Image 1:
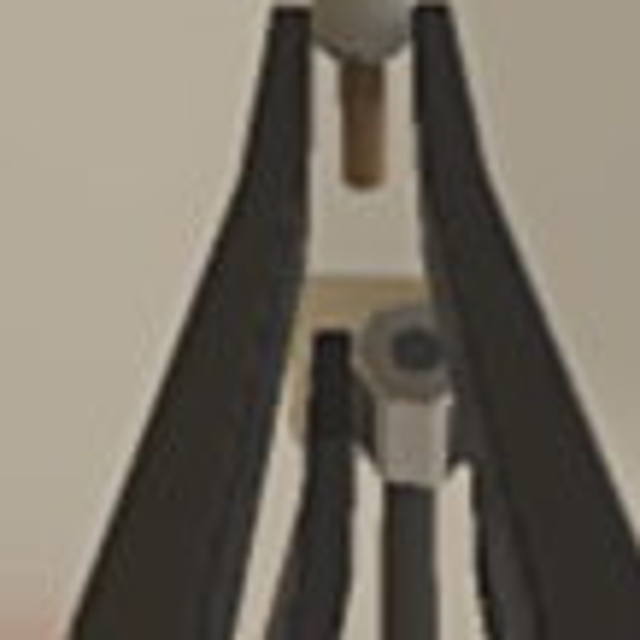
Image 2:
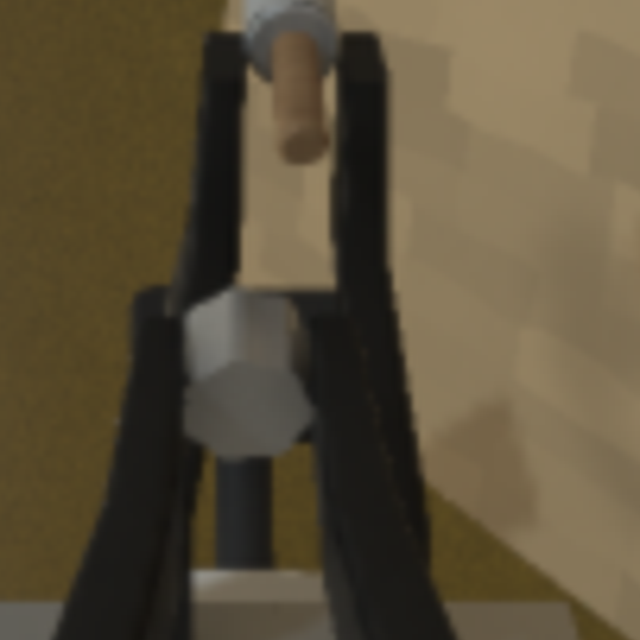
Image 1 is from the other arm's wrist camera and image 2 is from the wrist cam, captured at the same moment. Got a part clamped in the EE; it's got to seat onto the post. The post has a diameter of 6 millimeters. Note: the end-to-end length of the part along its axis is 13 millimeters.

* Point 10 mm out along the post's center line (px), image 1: (364, 238)
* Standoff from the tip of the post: 0.0012 m
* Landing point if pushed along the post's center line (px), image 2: (245, 327)
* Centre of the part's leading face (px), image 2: (245, 334)
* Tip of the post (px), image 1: (363, 180)
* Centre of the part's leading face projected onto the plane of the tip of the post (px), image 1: (416, 341)
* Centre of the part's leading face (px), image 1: (416, 349)
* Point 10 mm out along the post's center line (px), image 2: (307, 199)
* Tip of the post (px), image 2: (302, 147)
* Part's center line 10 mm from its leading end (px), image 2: (246, 392)
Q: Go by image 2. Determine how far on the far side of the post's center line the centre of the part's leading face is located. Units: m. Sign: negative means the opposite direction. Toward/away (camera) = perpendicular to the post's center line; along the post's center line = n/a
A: +0.0250
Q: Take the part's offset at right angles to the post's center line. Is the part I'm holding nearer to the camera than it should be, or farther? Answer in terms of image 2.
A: It's farther than it should be.
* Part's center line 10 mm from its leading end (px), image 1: (416, 410)
